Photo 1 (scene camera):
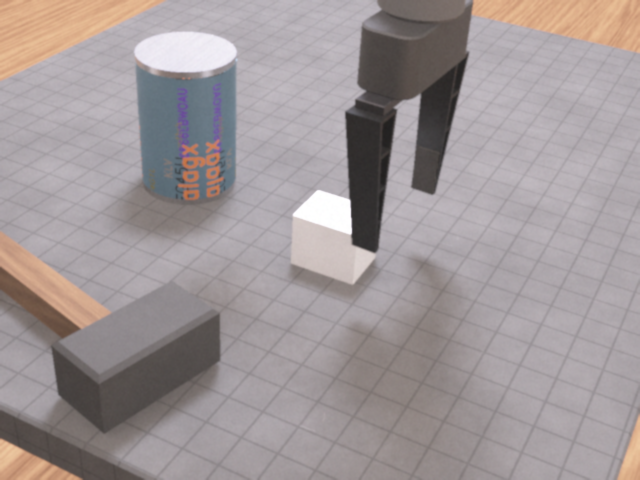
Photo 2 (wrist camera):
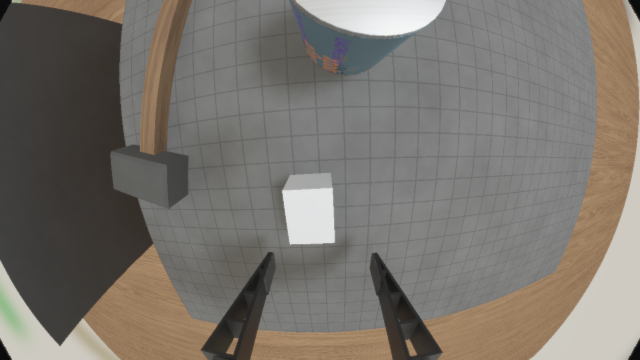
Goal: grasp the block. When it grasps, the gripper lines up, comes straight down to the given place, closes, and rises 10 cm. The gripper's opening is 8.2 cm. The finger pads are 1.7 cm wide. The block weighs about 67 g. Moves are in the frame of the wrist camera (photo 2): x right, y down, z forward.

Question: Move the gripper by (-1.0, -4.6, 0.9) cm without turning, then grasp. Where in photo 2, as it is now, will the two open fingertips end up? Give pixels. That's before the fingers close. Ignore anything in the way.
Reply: (264, 206) and (358, 207)

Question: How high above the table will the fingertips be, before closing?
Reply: 2.3 cm

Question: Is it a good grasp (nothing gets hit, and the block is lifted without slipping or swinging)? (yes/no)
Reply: yes
